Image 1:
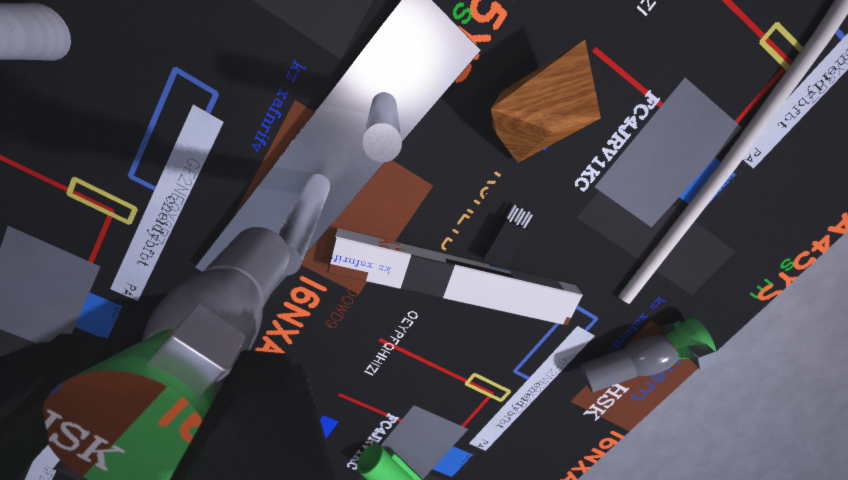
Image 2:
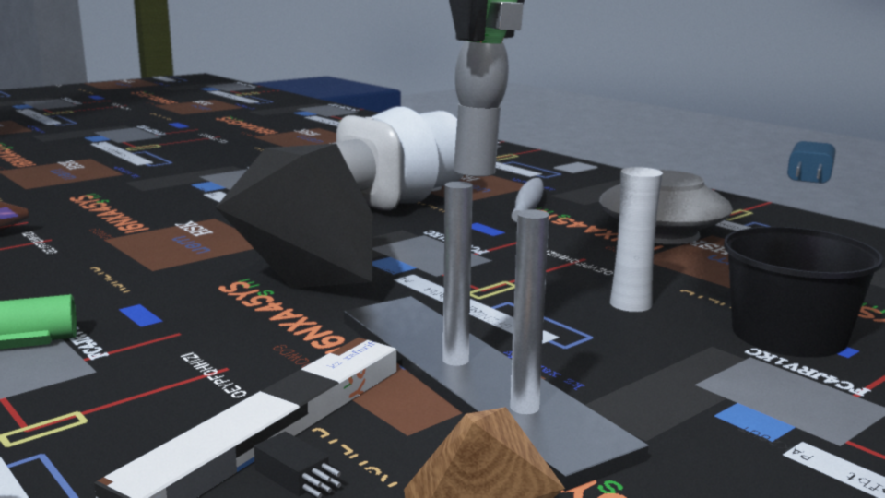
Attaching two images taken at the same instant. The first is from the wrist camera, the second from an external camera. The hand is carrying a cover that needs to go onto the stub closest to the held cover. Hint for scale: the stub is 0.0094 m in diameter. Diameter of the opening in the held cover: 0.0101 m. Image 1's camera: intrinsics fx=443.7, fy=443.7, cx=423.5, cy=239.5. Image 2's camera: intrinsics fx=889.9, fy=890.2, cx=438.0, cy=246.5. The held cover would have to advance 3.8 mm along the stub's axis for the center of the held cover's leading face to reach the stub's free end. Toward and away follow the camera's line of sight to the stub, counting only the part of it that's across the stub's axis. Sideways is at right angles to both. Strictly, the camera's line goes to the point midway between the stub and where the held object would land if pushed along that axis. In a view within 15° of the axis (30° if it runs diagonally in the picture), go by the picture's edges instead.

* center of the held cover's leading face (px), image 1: (261, 252)
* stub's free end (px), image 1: (283, 260)
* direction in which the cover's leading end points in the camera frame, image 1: [-0.04, -0.37, 0.93]
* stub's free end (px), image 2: (458, 184)
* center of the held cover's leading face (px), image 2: (474, 171)
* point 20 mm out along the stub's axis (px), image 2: (459, 125)
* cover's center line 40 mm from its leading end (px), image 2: (483, 51)
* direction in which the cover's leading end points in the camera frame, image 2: [-0.06, 0.95, 0.30]
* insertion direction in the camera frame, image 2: [-0.01, 0.95, 0.31]
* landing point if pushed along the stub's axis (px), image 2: (474, 182)
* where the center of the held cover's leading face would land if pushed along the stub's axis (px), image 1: (264, 246)

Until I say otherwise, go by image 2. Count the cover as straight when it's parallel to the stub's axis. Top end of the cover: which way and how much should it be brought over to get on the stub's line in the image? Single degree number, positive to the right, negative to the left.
-3°

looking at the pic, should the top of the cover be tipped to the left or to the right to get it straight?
left

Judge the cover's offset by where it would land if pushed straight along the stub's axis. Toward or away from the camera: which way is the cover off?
Away from the camera

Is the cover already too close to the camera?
No

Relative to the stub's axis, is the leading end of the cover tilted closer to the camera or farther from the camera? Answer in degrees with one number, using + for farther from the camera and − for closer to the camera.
-1
